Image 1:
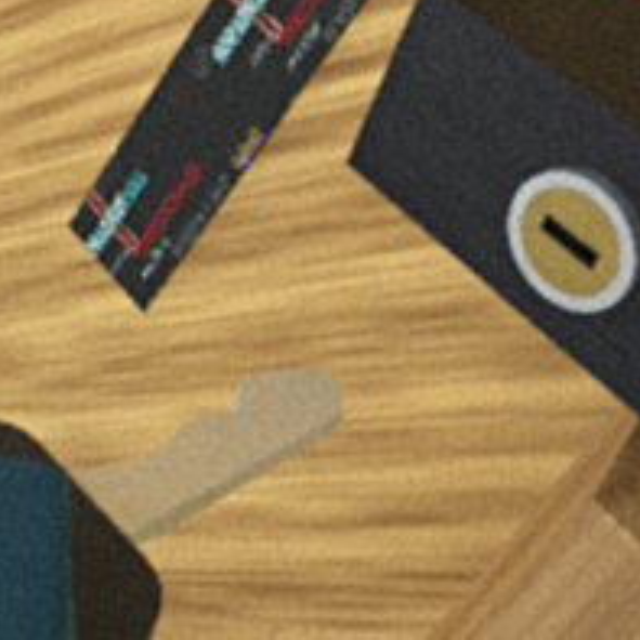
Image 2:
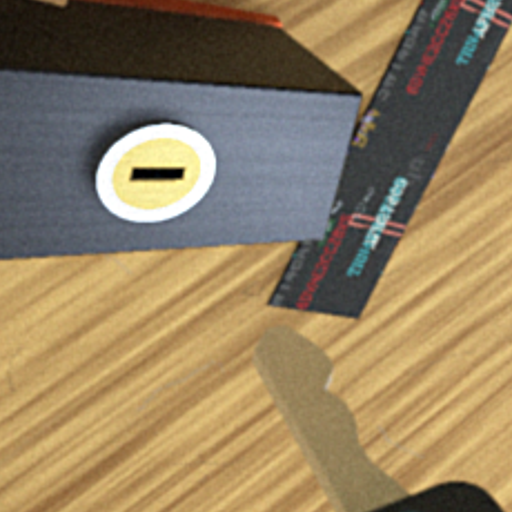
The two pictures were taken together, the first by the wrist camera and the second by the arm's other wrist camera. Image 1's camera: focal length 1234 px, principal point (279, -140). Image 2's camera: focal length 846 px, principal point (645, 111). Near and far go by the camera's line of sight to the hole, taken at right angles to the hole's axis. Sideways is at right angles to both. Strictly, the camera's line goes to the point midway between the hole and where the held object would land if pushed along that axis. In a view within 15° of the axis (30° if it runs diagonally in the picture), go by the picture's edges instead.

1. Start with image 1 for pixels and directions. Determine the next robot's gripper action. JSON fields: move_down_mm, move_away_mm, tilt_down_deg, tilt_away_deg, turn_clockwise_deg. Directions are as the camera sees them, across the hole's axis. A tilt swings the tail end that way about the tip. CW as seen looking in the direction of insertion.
{"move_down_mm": 0.0, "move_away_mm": 0.1, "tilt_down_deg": 2, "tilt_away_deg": 5, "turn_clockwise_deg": 6}
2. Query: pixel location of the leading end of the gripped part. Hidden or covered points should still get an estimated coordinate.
(328, 385)
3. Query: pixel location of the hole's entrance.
(569, 241)
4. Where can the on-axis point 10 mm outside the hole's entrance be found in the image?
(528, 266)
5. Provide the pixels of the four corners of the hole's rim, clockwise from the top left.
(547, 212), (600, 255), (592, 271), (539, 228)
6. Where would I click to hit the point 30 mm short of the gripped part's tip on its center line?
(93, 509)
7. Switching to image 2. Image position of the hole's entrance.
(158, 173)
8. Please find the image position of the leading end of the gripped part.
(275, 332)
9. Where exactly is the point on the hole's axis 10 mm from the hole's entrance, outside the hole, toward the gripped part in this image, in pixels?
(178, 201)
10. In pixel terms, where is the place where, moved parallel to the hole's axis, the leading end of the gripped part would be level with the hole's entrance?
(158, 174)
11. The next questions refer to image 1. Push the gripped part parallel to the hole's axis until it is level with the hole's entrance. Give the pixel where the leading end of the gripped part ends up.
(569, 241)
